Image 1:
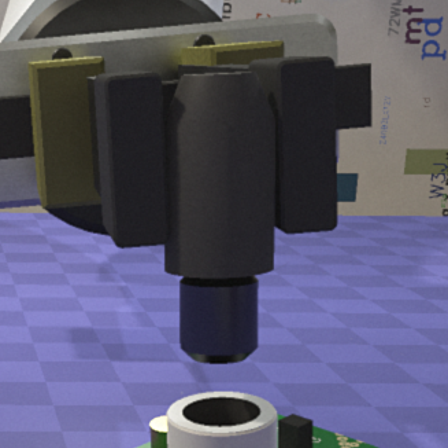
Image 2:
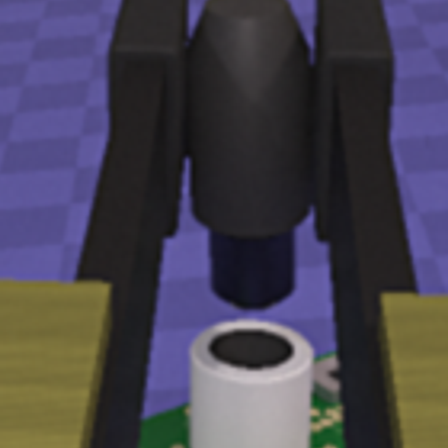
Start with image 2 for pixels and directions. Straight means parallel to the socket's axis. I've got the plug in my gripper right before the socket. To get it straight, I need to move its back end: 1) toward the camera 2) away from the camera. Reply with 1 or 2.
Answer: 2
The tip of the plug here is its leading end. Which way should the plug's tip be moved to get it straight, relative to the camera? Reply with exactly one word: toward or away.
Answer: toward
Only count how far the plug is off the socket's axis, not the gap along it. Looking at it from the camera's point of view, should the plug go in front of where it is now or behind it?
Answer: behind
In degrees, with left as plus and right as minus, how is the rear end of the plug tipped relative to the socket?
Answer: +2°
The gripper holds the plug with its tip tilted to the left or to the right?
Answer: The tip is tilted to the right.
